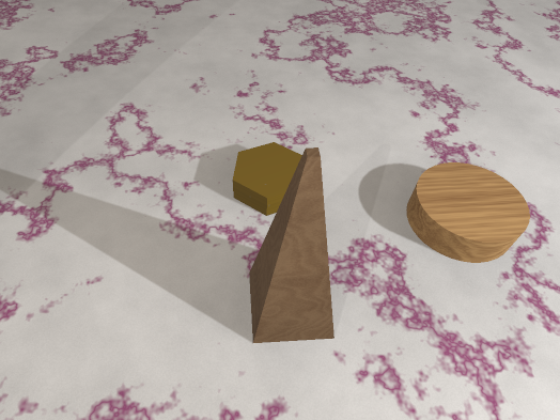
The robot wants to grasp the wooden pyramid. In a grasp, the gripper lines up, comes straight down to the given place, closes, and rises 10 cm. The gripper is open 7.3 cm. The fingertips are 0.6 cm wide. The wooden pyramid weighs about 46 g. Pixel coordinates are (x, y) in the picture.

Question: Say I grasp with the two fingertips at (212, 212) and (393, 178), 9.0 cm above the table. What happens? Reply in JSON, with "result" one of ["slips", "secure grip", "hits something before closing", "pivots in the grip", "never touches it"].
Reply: {"result": "secure grip"}
